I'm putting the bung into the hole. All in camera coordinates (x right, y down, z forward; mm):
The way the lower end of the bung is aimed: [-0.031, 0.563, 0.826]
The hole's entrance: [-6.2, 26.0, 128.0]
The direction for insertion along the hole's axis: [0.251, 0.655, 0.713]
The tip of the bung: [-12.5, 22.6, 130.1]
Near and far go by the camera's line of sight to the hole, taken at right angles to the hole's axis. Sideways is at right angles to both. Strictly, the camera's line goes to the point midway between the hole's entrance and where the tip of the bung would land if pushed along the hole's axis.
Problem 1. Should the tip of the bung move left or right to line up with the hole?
Right
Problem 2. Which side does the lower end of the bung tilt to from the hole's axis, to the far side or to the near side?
Far side
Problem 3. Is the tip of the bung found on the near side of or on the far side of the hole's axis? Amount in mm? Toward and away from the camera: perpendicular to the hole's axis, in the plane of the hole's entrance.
Far side, 6 mm
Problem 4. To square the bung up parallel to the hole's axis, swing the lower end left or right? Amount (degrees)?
Right, 10°
